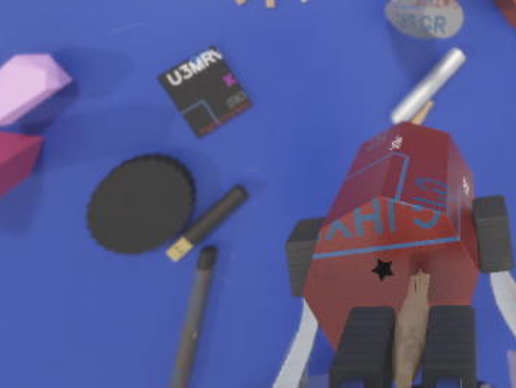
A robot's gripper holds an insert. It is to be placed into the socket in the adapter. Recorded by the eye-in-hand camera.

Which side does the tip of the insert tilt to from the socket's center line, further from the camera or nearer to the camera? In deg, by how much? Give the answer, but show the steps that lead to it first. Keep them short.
Tip at [420, 277]
20 mm back along its center line: [409, 348]
If it were straight, that would be at [412, 351]
The difference has a component of 1.7 px nearer to the camera
At about 5.27 px/mm, that's 1.7 / 5.27 = 0.3 mm
Its rear end leans asin(0.3 / 20) = 1° that way, so its tip points further from the camera
Answer: further, 1°

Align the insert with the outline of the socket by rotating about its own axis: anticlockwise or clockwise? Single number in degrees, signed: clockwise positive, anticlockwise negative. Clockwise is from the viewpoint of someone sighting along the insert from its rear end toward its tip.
-17

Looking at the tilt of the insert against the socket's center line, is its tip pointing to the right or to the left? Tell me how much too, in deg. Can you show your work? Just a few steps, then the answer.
Tip at [420, 277]
20 mm back along its center line: [409, 348]
If it were straight, that would be at [412, 351]
The difference has a component of 4.2 px to the left
At about 5.34 px/mm, that's 4.2 / 5.34 = 0.8 mm
Its rear end leans asin(0.8 / 20) = 2° that way, so its tip points to the right
Answer: right, 2°
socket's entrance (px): [383, 269]
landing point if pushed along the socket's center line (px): [421, 274]
